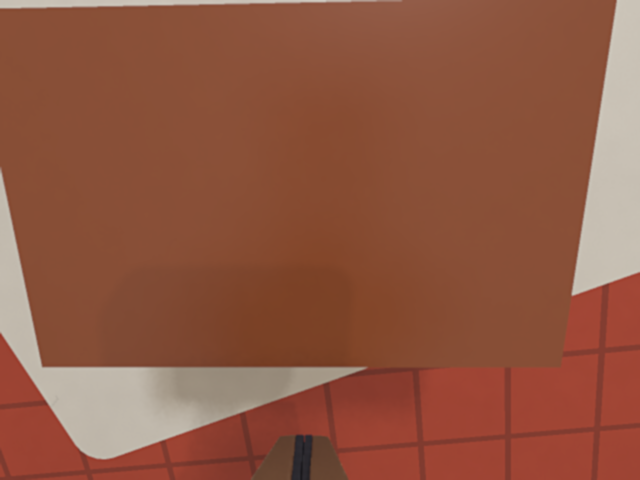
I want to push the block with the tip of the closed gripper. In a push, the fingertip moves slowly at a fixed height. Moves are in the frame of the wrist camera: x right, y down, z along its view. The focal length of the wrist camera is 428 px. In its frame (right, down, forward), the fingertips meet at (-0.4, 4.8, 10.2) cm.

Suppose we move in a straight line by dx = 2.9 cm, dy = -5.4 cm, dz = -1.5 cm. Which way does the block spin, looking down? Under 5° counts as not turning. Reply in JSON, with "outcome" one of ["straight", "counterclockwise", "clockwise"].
{"outcome": "counterclockwise"}

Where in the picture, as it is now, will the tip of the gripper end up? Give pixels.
(444, 214)
